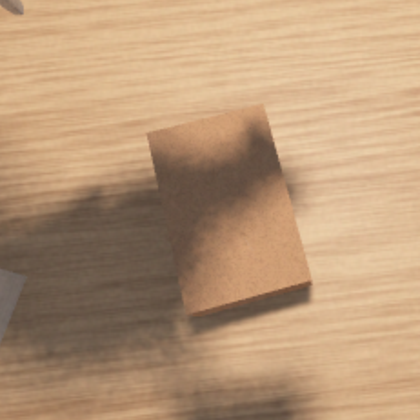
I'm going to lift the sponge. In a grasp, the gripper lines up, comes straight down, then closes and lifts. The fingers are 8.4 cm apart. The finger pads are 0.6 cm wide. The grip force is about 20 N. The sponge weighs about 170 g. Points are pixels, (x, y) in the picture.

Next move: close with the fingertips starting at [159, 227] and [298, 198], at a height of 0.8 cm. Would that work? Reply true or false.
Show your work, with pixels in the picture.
Way in: clear.
The fingers overlap it by 2.2 cm from their tips.
Width at the pads: 6.8 cm
Once gripped, the pads press on it head-on.
Weight: about 170 g
Center of mass: [230, 210], 0.2 cm horizontally from the middle of where it's gripped
The pads can hold that.
Answer: true
